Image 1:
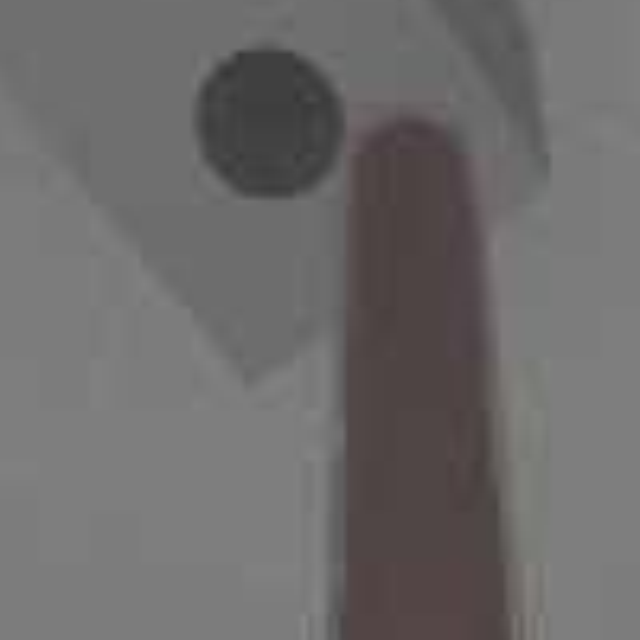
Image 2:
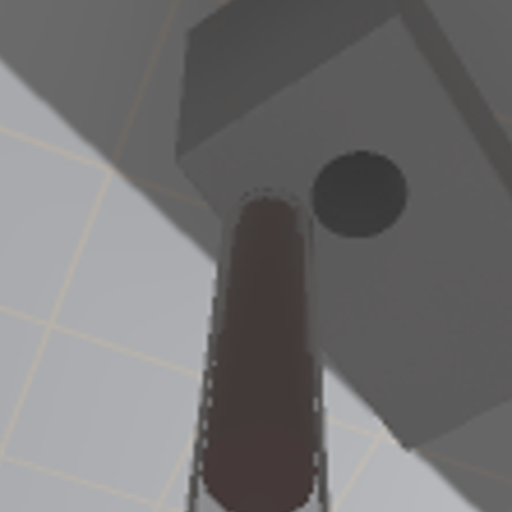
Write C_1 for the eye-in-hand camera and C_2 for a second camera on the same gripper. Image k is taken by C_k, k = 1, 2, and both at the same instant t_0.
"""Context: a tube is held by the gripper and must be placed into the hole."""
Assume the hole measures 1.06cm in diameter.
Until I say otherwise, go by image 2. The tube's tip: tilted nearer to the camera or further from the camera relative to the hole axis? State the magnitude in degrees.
8° further
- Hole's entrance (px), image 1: (269, 125)
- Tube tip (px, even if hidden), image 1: (410, 165)
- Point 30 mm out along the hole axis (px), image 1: (226, 294)
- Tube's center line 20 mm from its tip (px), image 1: (415, 325)
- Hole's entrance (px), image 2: (359, 195)
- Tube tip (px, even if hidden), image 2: (268, 229)
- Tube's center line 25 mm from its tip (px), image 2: (264, 329)
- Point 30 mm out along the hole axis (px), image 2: (383, 346)
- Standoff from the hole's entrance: 7.8 mm
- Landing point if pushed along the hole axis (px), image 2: (267, 194)
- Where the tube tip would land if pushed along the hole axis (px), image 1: (412, 127)
